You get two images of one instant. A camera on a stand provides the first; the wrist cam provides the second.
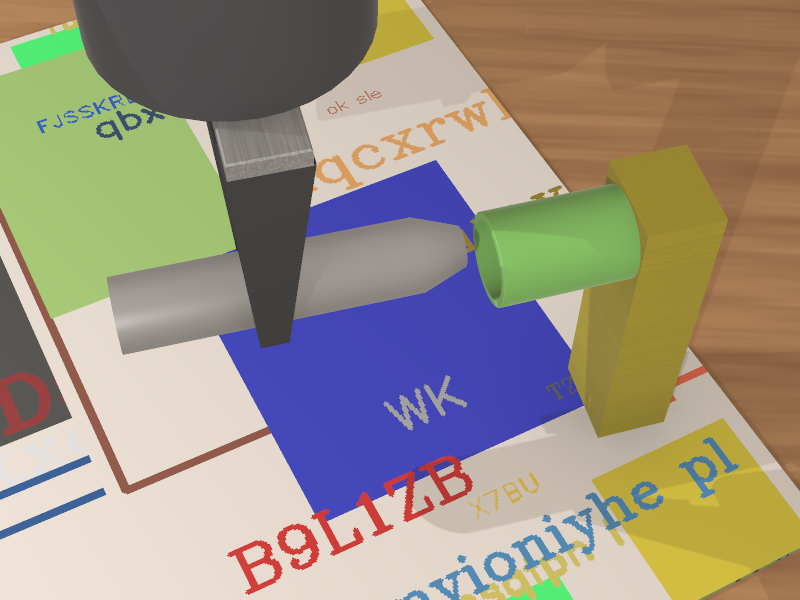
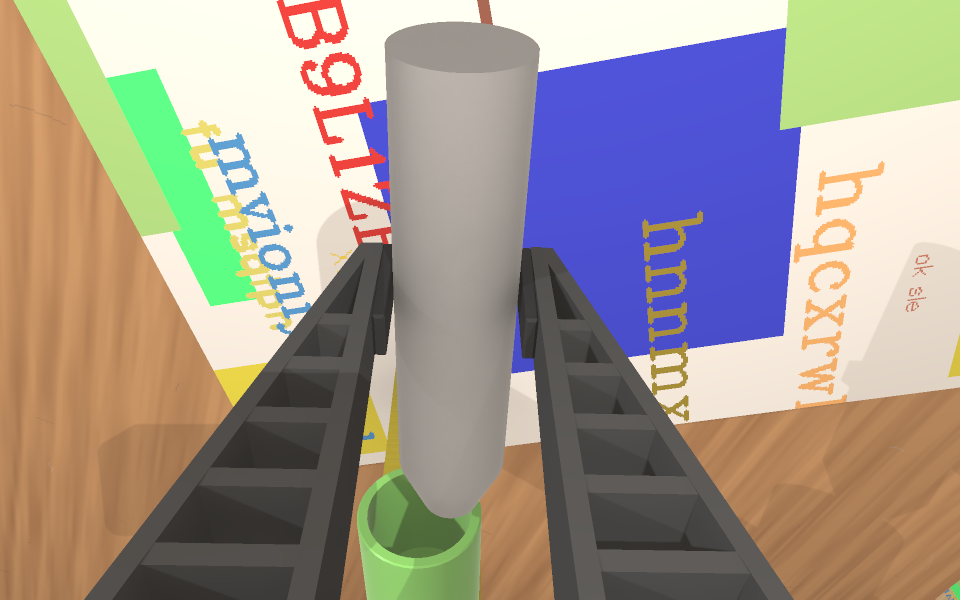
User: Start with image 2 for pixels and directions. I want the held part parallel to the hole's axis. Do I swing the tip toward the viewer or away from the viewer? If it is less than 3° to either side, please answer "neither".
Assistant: neither
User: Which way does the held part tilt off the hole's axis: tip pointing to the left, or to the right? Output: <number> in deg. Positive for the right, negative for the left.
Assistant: -1
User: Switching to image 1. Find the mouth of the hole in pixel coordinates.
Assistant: (488, 260)
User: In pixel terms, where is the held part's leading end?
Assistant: (461, 246)
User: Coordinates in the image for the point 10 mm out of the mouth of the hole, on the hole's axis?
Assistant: (458, 266)
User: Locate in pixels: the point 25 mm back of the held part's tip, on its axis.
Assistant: (386, 261)
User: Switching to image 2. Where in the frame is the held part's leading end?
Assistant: (450, 495)
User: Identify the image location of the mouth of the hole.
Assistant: (419, 512)
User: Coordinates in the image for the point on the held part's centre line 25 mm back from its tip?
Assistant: (452, 425)
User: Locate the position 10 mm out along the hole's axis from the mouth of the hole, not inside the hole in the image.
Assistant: (418, 486)
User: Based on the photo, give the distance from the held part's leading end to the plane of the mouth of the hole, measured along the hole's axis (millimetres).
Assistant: 6.4 mm
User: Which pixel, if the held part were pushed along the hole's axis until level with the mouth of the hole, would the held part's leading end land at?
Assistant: (450, 511)
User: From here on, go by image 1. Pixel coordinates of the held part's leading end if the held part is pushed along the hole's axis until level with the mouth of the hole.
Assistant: (480, 242)
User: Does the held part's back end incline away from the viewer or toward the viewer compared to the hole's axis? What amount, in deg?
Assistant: Away, 1°
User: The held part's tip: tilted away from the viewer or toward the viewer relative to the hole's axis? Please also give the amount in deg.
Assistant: Toward, 1°
